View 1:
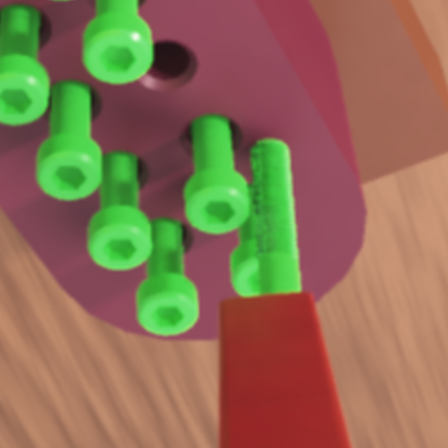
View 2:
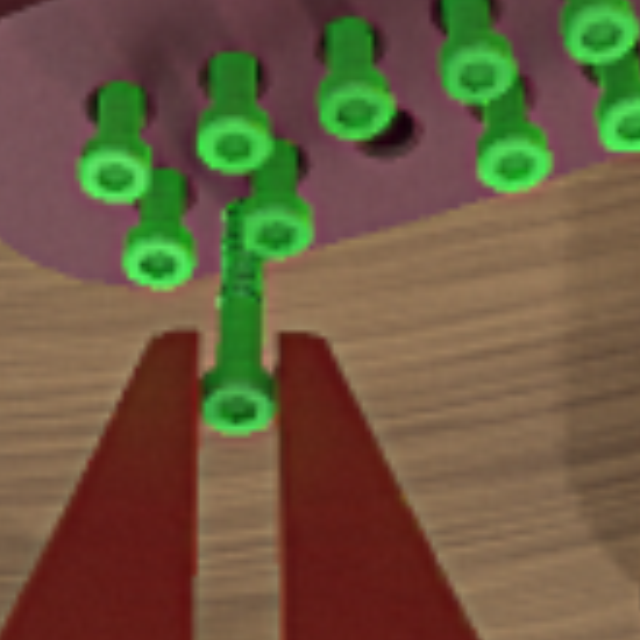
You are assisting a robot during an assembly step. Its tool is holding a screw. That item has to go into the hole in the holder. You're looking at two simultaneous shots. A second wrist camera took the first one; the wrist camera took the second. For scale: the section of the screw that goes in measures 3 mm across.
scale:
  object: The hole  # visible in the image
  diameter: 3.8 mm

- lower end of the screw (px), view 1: (269, 152)
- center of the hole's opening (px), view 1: (165, 65)
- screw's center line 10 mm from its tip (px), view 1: (276, 247)
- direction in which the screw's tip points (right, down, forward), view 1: [0.02, -0.58, 0.82]
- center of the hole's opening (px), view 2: (387, 132)
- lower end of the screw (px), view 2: (245, 213)
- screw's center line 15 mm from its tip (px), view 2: (240, 341)
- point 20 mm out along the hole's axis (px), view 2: (407, 312)
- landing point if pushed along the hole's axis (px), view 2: (245, 212)
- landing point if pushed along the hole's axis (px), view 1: (269, 150)
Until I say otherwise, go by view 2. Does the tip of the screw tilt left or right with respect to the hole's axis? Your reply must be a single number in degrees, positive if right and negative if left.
1
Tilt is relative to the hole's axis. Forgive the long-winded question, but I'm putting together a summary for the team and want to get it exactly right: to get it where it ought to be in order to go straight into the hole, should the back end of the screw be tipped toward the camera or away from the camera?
Away
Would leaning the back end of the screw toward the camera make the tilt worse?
Yes
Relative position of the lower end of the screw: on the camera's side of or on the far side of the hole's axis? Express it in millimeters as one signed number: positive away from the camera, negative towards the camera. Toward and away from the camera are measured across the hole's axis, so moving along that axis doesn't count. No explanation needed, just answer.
7
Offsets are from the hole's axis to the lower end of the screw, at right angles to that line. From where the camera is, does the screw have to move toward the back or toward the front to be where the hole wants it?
front
